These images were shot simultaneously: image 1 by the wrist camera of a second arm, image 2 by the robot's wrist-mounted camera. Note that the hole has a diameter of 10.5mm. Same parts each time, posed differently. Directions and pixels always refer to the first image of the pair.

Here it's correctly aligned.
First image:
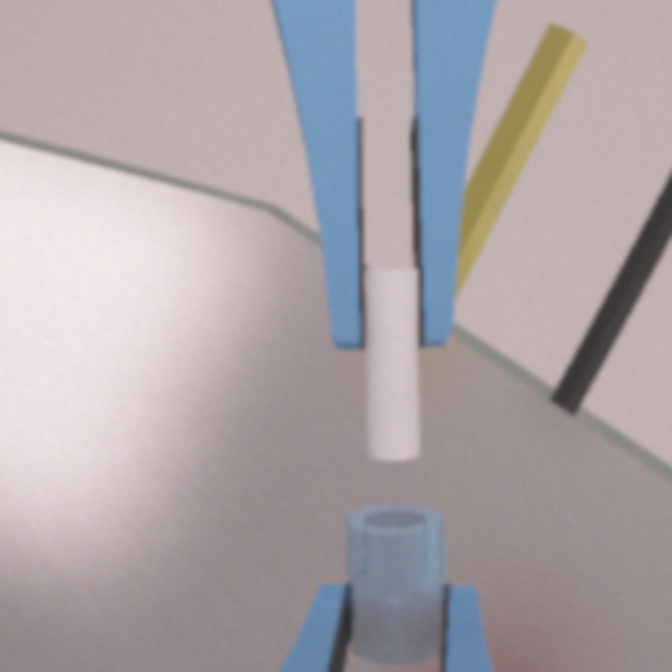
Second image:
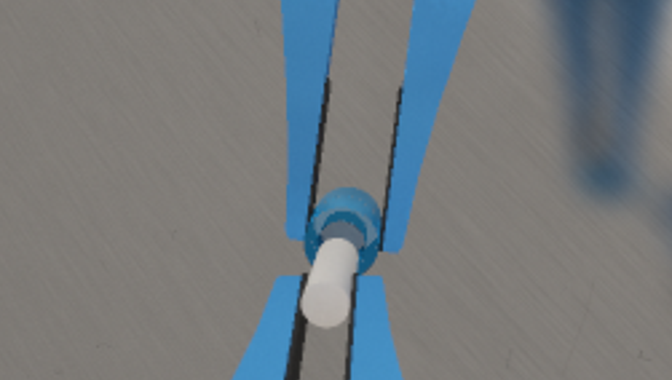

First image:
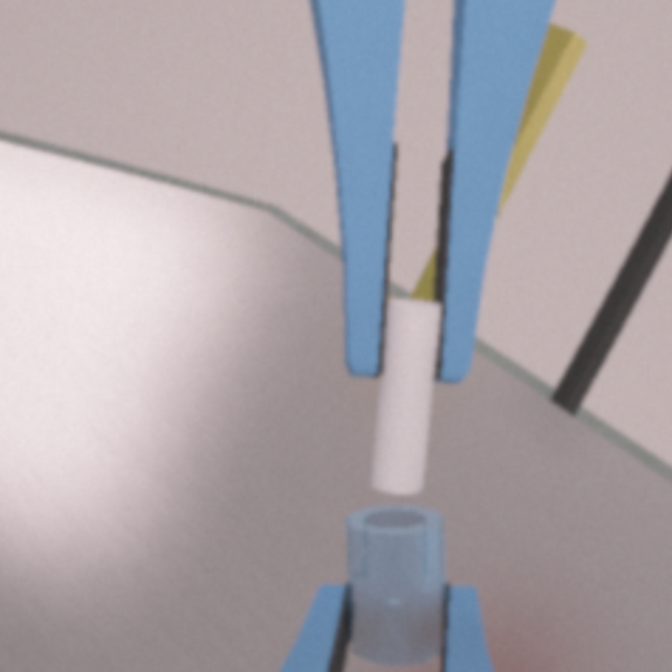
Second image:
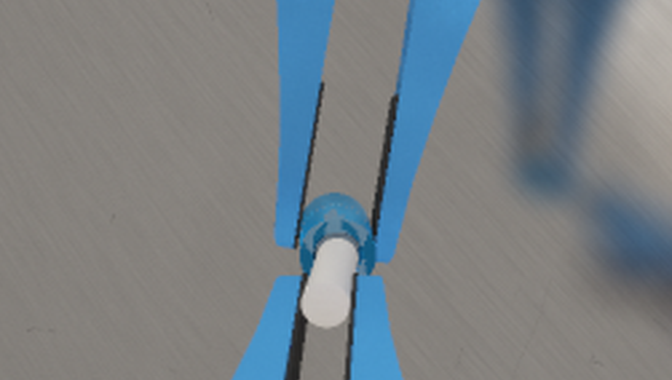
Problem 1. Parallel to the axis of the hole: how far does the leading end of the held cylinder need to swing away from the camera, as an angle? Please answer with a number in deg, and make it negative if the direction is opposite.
-1
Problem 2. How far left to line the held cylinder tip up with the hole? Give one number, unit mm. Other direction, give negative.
0
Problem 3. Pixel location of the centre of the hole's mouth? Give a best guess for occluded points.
(394, 519)

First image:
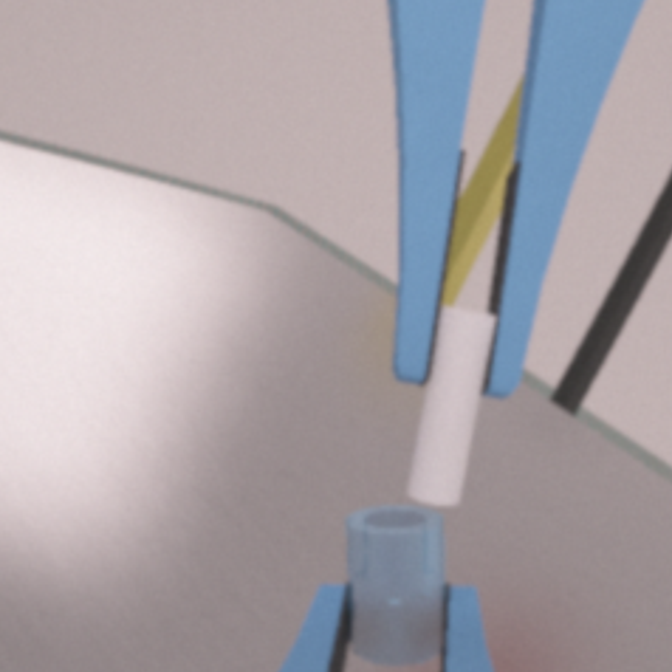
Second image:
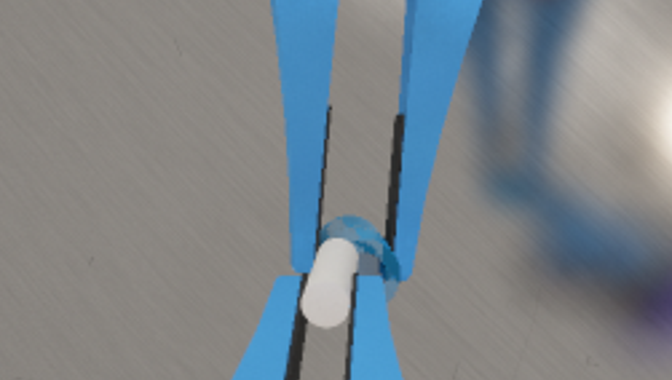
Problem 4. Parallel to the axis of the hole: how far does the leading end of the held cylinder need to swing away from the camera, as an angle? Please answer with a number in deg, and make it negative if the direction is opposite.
1
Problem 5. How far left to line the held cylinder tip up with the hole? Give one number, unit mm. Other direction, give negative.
6
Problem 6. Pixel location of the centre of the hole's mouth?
(394, 519)

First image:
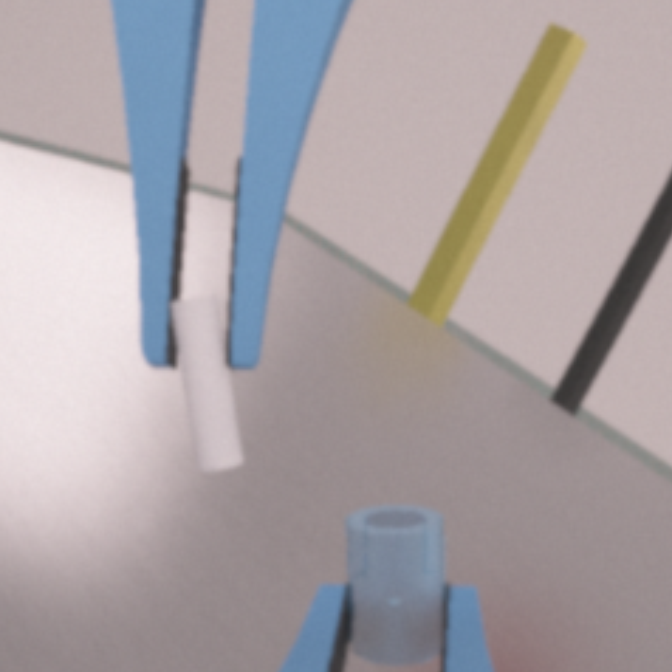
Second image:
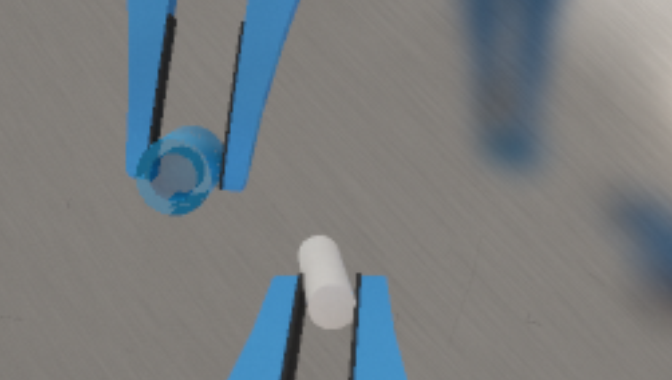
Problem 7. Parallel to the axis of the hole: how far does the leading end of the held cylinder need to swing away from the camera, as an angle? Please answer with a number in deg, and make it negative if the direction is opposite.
3
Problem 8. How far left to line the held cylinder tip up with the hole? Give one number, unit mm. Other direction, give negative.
-31
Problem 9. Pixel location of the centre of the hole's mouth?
(394, 519)

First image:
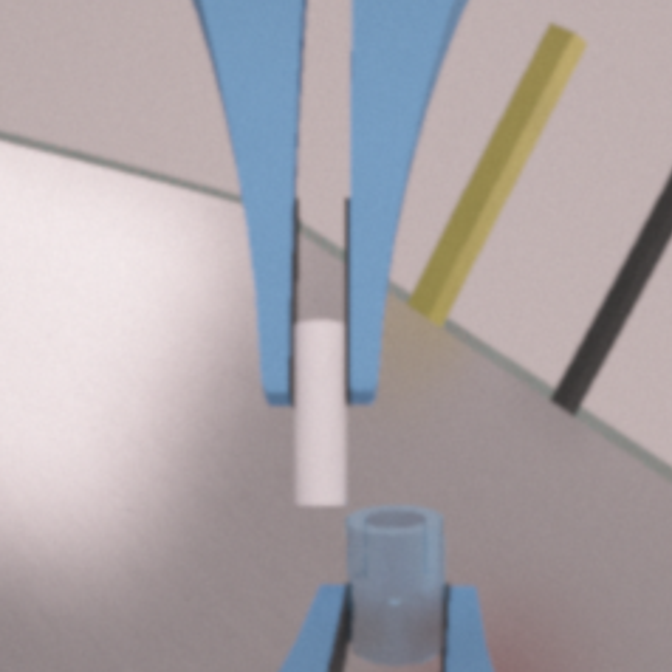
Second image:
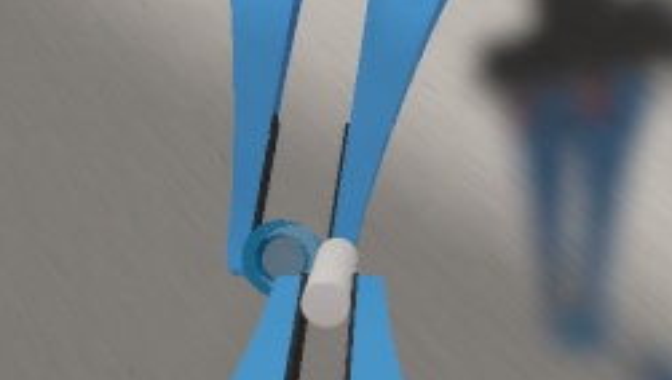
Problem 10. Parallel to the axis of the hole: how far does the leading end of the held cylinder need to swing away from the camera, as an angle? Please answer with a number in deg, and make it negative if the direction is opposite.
16
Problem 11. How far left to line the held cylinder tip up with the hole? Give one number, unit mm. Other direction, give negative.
-12
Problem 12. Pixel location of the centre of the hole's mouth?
(394, 519)

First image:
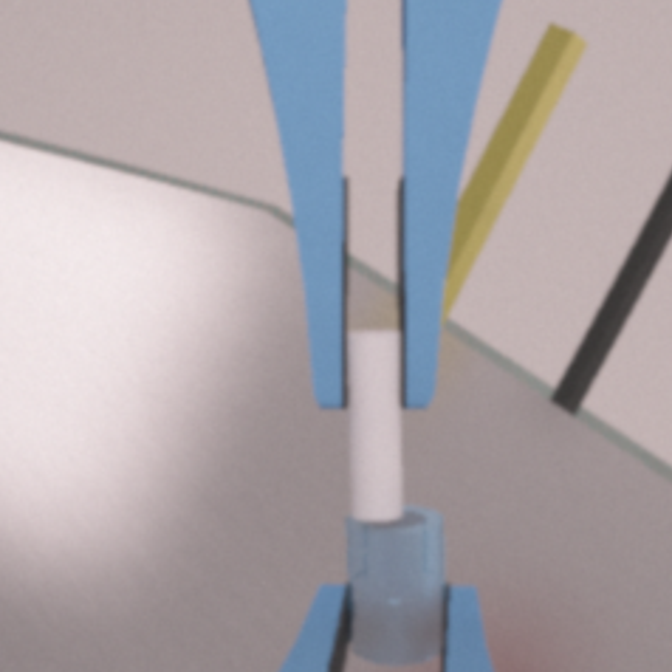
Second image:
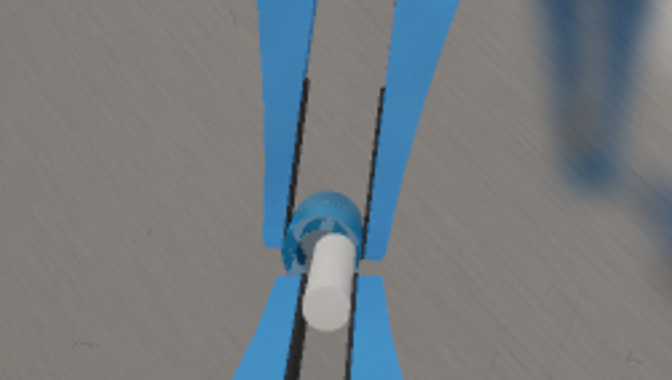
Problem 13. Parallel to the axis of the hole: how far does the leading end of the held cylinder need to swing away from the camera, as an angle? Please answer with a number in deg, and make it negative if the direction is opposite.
2
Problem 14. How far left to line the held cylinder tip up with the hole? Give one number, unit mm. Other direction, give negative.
-3
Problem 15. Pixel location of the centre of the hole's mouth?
(394, 519)
